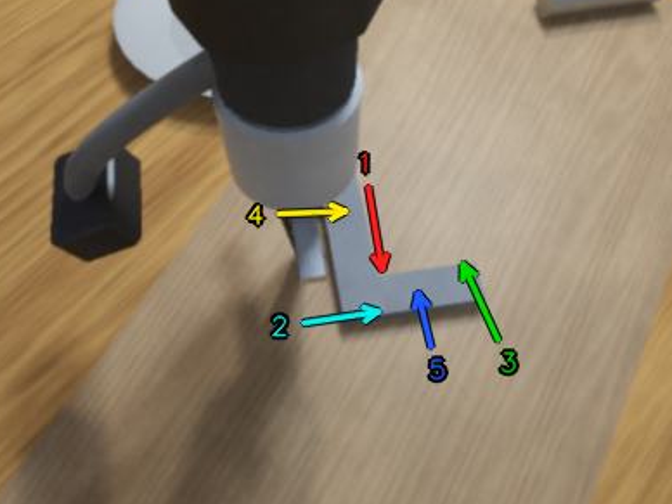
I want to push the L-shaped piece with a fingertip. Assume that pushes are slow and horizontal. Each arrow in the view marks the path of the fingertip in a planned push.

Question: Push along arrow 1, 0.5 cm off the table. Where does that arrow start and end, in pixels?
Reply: From (368, 187) to (382, 269)

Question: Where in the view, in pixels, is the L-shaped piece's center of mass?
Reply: (379, 262)

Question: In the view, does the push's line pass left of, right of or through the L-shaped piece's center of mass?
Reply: Through it

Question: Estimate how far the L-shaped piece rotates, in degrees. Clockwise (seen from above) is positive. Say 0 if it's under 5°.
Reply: 0
